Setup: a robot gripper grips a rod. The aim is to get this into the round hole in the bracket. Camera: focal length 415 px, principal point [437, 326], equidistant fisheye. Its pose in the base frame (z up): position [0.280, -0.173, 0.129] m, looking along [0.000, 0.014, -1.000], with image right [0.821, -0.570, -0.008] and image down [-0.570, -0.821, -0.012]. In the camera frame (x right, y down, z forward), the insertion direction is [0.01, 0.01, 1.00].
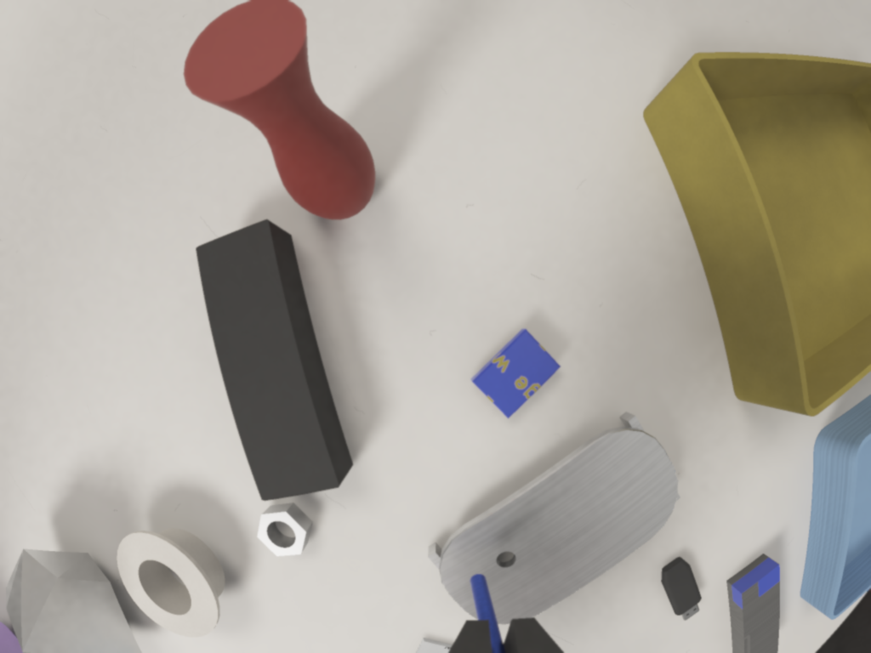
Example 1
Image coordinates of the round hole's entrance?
[506, 559]
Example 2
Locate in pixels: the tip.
[478, 580]
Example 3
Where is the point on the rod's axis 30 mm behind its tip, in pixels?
[493, 647]
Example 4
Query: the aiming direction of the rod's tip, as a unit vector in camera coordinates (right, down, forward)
[-0.04, 0.01, 1.00]
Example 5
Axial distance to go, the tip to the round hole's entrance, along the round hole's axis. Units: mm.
10.8 mm
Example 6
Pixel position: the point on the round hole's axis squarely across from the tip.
[511, 577]
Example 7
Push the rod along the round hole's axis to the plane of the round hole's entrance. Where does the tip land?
[475, 561]
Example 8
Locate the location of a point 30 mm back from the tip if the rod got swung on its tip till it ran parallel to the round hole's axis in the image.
[488, 647]
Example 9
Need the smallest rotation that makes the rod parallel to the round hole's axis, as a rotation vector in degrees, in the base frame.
[-2, -2, 0]
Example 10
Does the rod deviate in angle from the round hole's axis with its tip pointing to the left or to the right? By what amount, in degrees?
Left, 2°
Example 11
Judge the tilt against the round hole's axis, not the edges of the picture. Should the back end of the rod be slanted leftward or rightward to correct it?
It should be slanted leftward.
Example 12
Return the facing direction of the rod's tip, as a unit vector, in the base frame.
[-0.03, 0.03, -1.00]
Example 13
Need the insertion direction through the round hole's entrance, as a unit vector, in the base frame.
[0.00, 0.00, -1.00]
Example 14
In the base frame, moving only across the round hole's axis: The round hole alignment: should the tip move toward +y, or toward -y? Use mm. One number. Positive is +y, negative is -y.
-5.3
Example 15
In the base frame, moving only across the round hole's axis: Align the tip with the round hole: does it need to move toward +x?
Yes
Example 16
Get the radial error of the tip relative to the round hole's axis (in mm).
9.7 mm
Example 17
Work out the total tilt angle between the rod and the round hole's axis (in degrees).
2°
